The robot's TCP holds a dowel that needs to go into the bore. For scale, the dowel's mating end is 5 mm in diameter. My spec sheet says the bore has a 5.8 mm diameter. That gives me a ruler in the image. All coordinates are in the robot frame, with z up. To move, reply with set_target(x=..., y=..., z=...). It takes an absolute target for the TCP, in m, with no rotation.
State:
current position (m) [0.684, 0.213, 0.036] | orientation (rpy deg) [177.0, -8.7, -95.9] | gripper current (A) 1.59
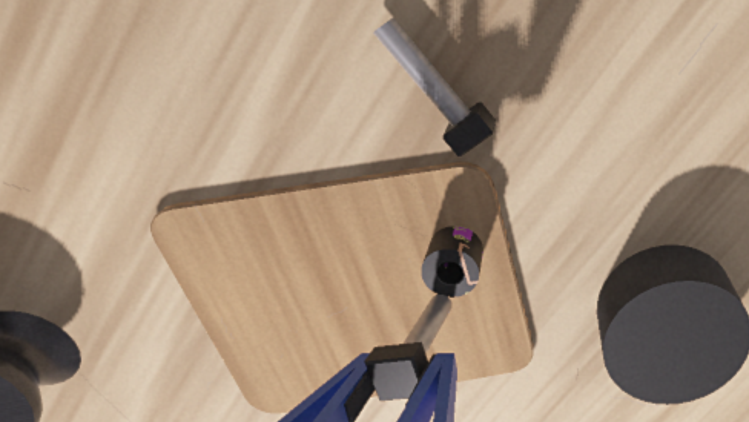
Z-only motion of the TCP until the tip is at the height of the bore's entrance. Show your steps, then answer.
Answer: Now at [0.684, 0.213, 0.036]
Move by [0.000, 0.000, -0.001]
x: 0.684 + 0.000 = 0.684
y: 0.213 + 0.000 = 0.213
z: 0.036 - 0.001 = 0.035
Final answer: set_target(x=0.684, y=0.213, z=0.035)

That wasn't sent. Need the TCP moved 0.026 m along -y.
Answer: set_target(x=0.684, y=0.187, z=0.036)
